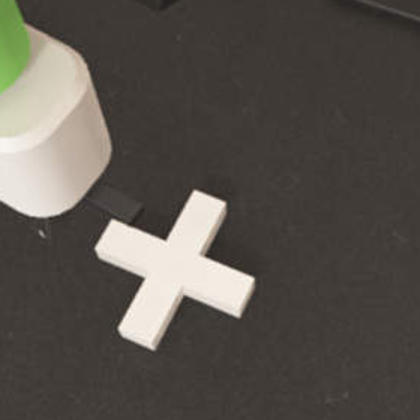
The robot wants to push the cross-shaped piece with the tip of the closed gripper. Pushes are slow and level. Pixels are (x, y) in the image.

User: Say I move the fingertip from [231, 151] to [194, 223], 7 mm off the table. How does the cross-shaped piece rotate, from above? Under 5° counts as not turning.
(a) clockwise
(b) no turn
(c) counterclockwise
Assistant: b
